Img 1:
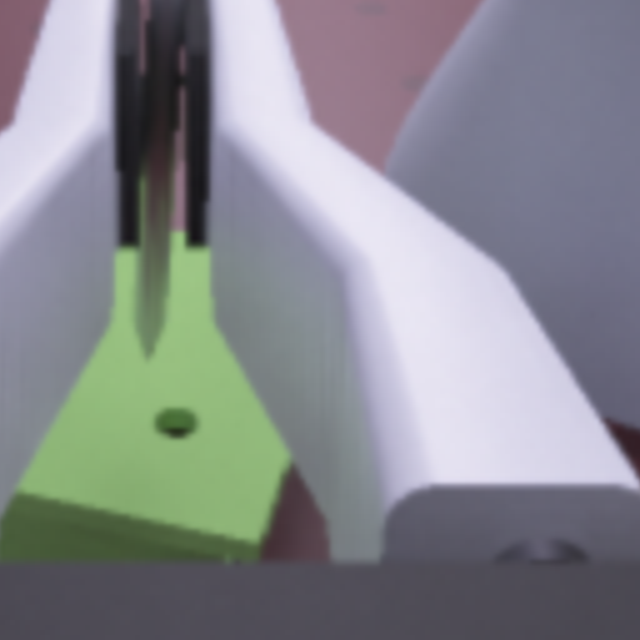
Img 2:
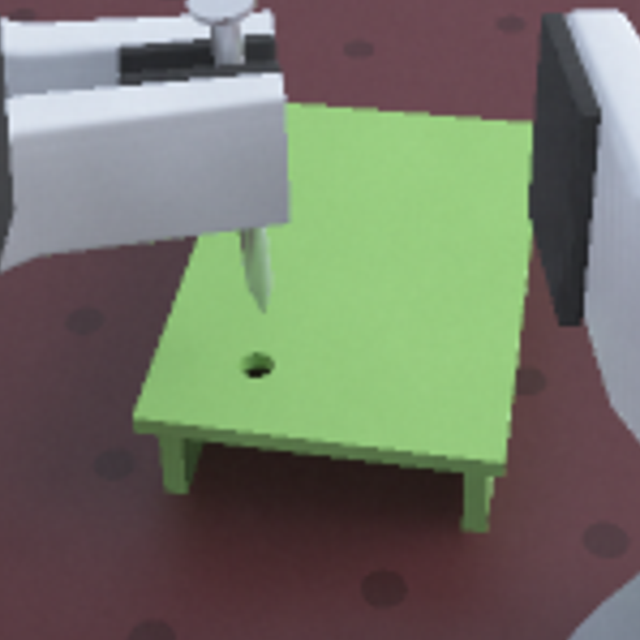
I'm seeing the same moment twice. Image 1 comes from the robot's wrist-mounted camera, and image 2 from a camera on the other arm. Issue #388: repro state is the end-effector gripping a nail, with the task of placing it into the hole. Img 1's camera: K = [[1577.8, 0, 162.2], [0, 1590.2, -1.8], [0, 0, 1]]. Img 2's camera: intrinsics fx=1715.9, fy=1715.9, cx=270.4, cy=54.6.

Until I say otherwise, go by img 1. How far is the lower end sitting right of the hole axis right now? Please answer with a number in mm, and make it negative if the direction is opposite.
-2.8
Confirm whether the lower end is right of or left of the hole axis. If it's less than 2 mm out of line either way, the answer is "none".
left
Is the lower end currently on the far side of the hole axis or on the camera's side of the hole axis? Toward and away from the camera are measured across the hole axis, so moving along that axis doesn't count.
far side
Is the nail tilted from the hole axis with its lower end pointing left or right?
left
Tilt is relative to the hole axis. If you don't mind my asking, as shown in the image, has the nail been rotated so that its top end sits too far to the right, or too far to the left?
Its top end sits 2.7° too far to the right.
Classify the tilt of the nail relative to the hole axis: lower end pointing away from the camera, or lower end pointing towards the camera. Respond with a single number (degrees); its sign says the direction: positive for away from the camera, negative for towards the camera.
3.2
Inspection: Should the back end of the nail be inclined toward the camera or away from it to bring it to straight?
The back end should be inclined 3.2° away from the camera.
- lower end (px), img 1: (147, 359)
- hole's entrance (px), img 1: (176, 422)
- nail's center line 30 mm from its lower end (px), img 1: (161, 95)
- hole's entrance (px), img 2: (256, 365)
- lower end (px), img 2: (263, 312)
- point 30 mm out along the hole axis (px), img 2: (244, 181)
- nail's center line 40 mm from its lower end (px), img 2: (229, 63)
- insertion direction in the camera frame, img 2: [0.04, 0.83, 0.56]
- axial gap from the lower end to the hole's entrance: 6.4 mm
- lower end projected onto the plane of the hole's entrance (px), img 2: (265, 349)
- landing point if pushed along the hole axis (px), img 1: (147, 412)
